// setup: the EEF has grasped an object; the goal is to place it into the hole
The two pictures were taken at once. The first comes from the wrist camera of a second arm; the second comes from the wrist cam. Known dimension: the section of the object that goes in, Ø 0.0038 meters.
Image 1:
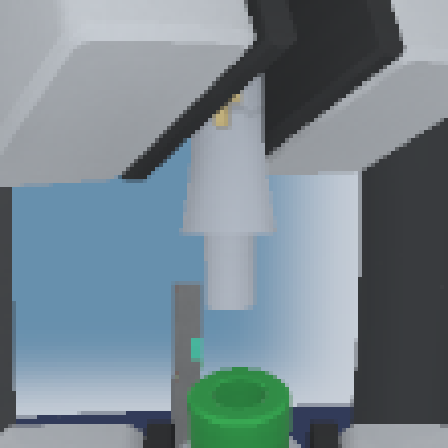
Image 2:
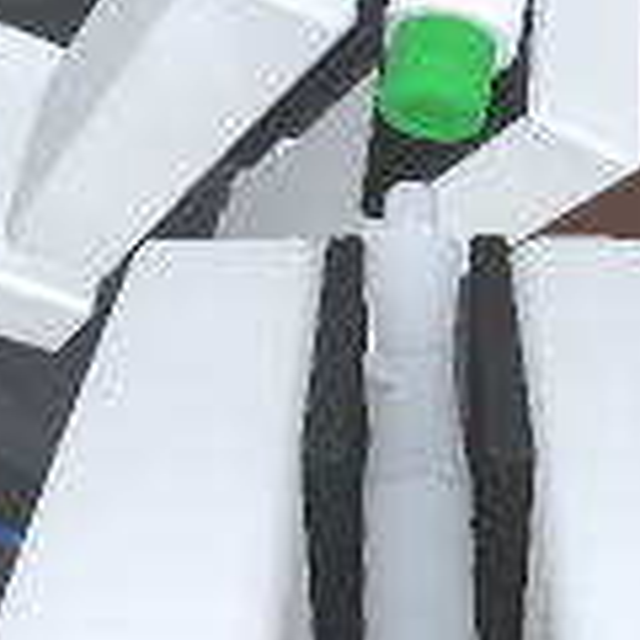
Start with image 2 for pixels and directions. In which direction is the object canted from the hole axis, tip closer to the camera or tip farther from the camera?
Farther
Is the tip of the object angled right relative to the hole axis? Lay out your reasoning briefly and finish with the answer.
Tip at (410, 197)
30 mm back along its center line: (418, 562)
If it were straight, that would be at (327, 594)
The difference has a component of 78.2 px right
At about 15.45 px/mm, that's 78.2 / 15.45 = 5.1 mm
Its rear end leans asin(5.1 / 30) = 10° that way, so its tip points left
Answer: No
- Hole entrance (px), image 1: (239, 392)
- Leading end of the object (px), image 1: (229, 306)
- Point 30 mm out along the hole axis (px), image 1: (231, 26)
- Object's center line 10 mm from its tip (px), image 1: (228, 179)
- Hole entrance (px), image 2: (429, 117)
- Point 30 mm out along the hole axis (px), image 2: (350, 492)
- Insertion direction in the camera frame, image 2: [0.19, -0.94, 0.29]
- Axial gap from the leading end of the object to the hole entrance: 7.5 mm
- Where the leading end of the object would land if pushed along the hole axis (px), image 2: (429, 110)
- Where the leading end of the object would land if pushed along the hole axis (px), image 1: (231, 385)
